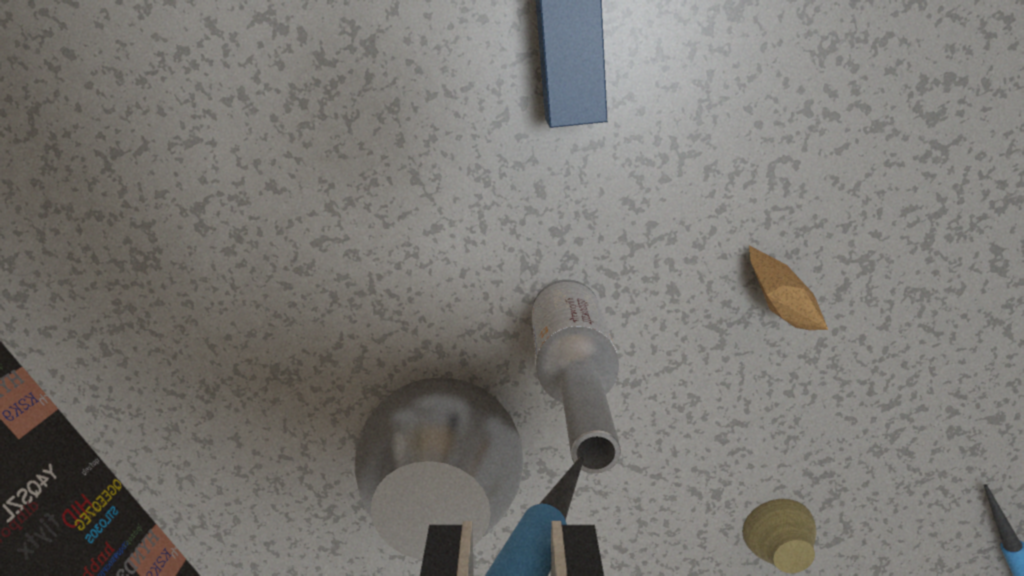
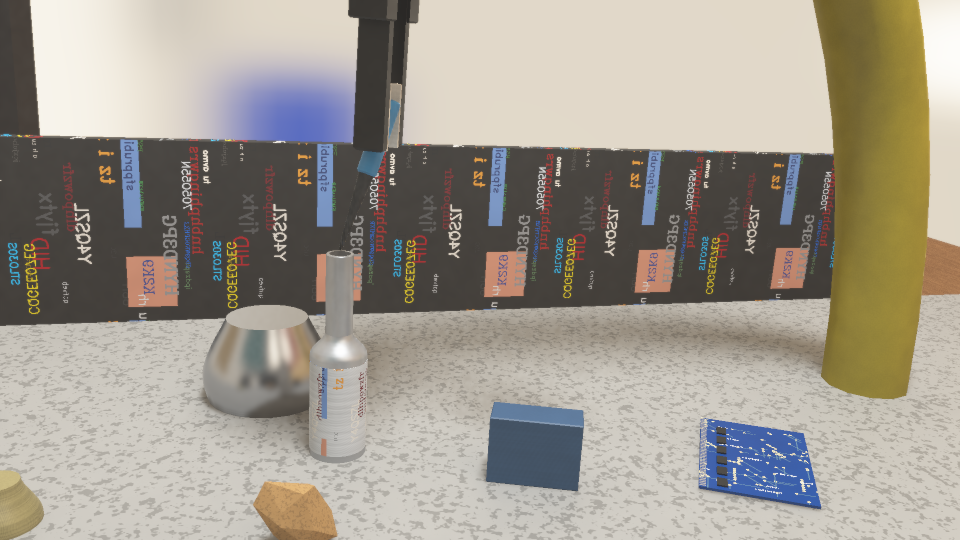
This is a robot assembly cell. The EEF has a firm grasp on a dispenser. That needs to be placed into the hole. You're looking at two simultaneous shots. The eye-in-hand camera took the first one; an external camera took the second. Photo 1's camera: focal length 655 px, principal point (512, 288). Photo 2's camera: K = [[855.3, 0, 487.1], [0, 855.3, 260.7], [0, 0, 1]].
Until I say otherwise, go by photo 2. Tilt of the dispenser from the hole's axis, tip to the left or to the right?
Left

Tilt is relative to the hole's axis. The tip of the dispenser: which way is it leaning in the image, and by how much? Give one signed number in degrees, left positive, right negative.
18°
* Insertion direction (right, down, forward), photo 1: [0.00, -0.33, 0.94]
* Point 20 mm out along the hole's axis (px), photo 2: (340, 218)
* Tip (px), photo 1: (580, 459)
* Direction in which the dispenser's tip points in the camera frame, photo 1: [0.29, -0.10, 0.95]
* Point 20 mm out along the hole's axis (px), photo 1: (604, 493)
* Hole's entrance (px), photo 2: (340, 253)
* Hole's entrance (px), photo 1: (595, 453)
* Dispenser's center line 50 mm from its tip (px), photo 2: (369, 165)
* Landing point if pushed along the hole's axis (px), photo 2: (339, 251)

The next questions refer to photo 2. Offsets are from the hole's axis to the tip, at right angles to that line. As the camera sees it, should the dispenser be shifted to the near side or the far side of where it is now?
the near side

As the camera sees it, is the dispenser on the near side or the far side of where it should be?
the far side
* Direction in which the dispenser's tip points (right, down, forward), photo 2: [-0.33, 0.95, 0.00]
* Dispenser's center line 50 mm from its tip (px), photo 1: (540, 534)
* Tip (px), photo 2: (339, 250)
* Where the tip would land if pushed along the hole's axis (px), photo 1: (580, 458)

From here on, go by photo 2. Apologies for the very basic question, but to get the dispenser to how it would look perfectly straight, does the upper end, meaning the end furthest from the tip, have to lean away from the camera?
No

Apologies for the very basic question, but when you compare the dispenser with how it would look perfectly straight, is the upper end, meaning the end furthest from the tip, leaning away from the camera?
Yes

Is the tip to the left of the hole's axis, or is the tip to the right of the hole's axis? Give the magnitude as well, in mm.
Left, 0.2 mm

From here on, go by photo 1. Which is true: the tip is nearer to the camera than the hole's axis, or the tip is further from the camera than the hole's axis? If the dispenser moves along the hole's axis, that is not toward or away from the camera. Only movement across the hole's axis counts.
Further

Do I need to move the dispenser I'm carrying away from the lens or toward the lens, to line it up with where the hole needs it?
I need to move it toward the lens.

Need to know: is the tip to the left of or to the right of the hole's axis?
Left
